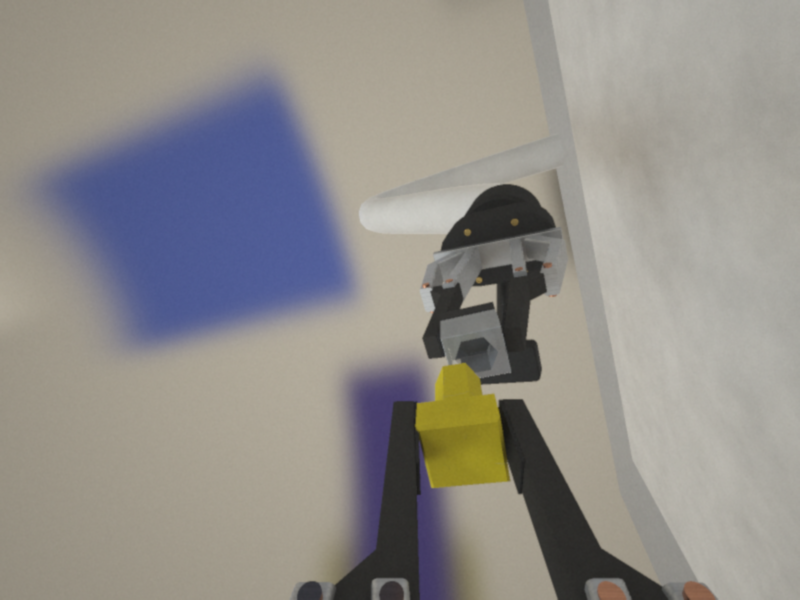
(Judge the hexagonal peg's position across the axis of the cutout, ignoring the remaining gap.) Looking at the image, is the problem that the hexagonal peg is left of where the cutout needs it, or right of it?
It's left of it.
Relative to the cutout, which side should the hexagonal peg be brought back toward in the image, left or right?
Right
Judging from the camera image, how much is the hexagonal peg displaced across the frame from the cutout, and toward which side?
8.8 mm toward the left
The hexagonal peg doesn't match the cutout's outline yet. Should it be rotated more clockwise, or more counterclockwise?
It should be rotated more counterclockwise.
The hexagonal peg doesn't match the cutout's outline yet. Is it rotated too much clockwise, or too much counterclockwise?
It's rotated too much clockwise.
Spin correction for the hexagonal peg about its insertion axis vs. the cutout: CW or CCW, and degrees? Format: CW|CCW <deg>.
CCW 4
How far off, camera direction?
2.7 mm too far from the camera.
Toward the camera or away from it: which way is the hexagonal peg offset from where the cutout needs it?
Away
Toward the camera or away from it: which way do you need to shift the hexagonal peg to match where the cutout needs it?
Toward
